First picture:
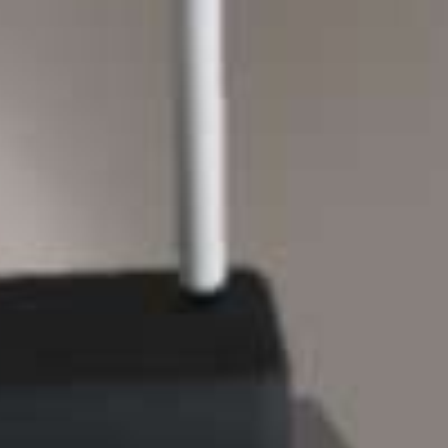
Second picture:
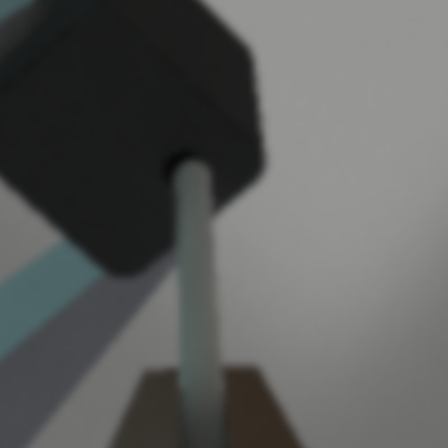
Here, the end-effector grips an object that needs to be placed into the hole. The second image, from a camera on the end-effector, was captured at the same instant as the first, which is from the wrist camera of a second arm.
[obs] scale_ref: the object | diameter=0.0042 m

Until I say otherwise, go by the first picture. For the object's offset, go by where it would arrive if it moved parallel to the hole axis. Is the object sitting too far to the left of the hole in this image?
No
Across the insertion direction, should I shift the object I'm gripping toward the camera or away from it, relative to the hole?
I should shift it toward the camera.
